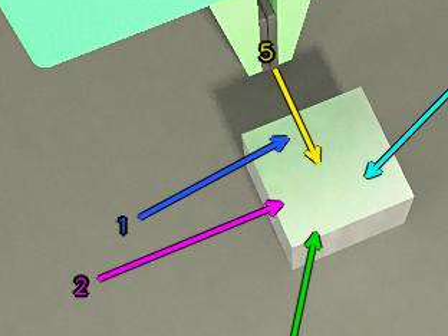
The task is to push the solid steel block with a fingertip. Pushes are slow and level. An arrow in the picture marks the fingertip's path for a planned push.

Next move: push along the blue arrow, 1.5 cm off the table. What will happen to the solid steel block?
It slides, and turns clockwise by about 30° (seen from above).
